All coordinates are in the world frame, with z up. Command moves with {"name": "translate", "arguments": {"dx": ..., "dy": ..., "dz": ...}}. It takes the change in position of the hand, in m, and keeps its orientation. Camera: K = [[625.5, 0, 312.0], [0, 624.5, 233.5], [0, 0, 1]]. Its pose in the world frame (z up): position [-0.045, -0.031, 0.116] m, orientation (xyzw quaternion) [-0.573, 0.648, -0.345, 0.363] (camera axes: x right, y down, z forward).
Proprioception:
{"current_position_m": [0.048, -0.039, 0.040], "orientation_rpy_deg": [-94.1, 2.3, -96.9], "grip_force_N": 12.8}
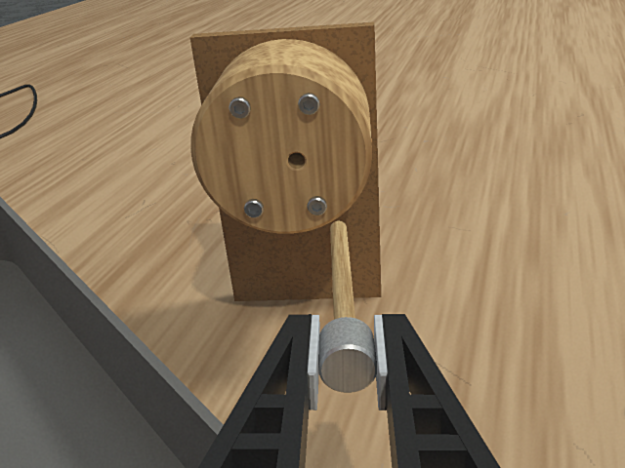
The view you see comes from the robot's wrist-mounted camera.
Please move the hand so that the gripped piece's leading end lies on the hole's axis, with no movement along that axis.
{"name": "translate", "arguments": {"dx": 0.001, "dy": 0.011, "dz": 0.013}}
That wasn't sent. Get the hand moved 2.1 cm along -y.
{"name": "translate", "arguments": {"dx": 0.000, "dy": -0.021, "dz": 0.000}}
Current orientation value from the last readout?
[-94.1, 2.3, -96.9]
